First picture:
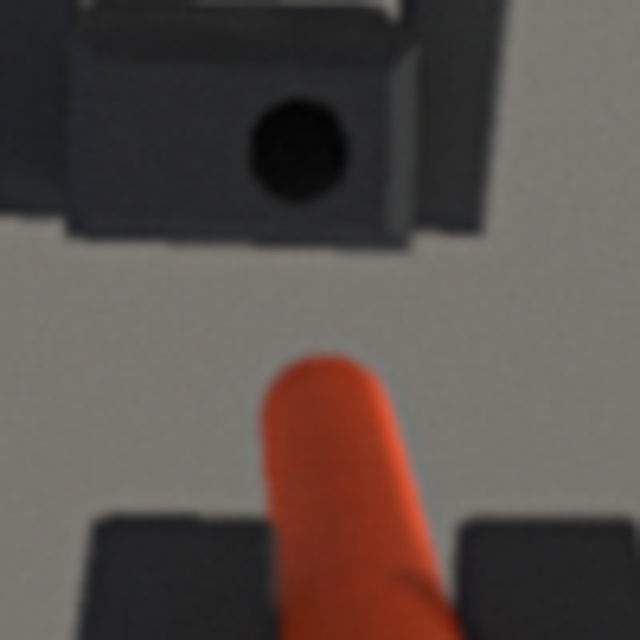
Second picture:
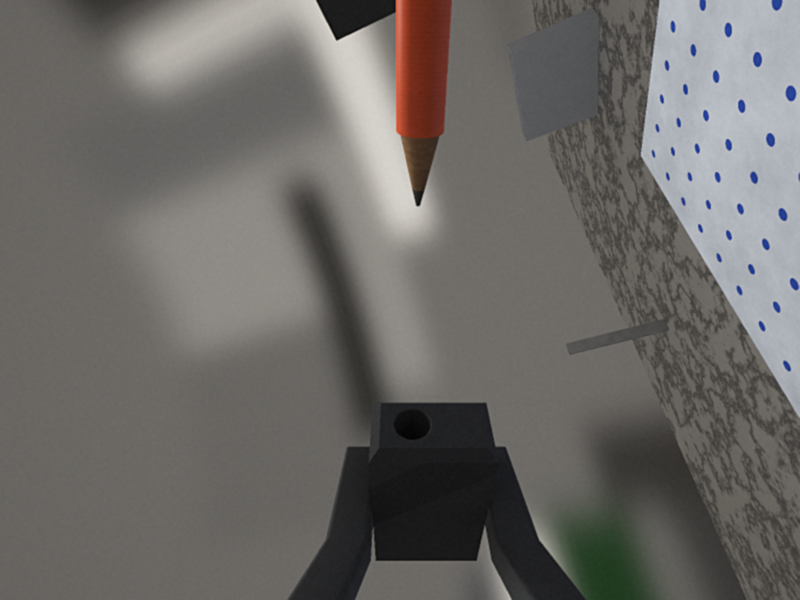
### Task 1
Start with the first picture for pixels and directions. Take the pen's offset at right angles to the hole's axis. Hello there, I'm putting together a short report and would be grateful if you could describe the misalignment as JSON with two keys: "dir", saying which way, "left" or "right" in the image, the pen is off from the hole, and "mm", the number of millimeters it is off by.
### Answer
{"dir": "left", "mm": 0.6}

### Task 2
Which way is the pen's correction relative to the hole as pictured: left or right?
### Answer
Right

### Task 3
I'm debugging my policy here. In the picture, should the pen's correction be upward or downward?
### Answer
Upward

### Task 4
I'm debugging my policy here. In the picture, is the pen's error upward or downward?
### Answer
Downward
